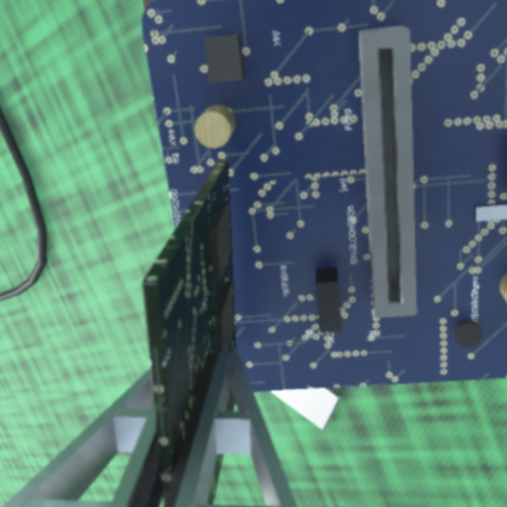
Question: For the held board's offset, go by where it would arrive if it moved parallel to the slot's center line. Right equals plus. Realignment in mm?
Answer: 28.5 mm
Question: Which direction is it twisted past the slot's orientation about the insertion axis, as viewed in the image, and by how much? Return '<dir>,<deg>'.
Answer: clockwise,4.8
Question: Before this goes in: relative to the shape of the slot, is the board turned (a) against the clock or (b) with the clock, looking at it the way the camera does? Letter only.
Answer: b
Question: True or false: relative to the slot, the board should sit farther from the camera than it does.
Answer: False
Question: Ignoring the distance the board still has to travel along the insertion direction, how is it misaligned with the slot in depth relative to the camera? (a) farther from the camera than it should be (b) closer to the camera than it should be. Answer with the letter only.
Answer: a
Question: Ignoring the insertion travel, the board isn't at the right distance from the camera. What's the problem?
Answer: It's too far from the camera.
